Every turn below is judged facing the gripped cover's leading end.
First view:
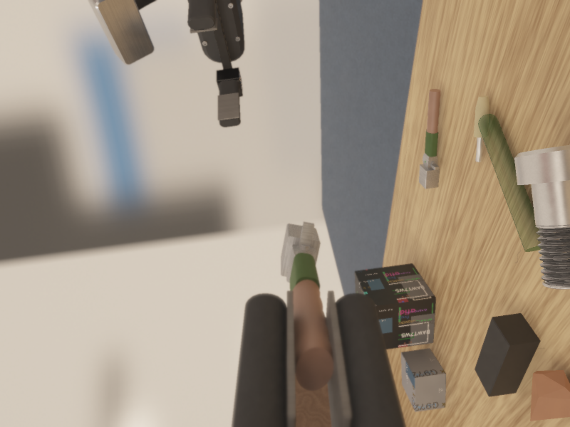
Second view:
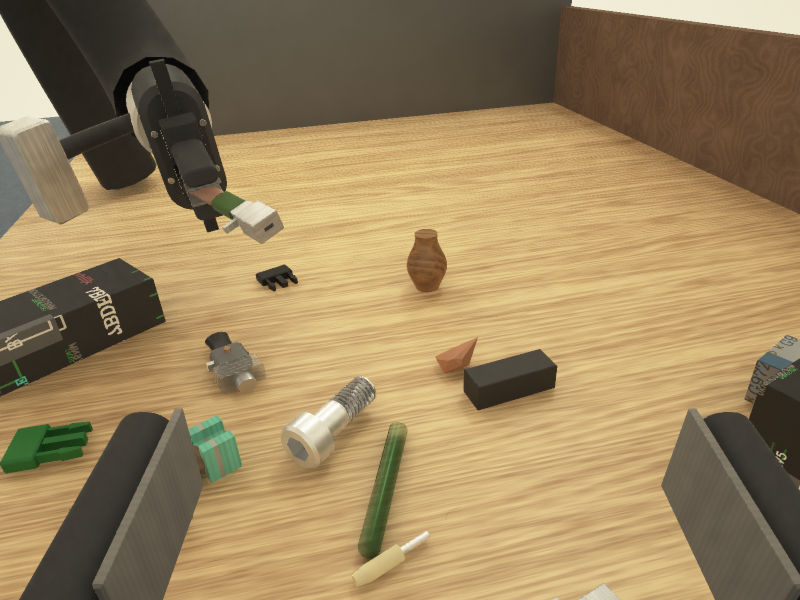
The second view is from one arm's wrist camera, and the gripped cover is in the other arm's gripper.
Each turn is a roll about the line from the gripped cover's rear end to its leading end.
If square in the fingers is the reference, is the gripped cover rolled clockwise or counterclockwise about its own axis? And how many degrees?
10° counterclockwise
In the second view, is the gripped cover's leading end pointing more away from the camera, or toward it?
toward
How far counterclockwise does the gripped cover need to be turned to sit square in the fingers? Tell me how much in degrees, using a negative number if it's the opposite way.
-10
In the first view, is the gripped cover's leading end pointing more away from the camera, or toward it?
away
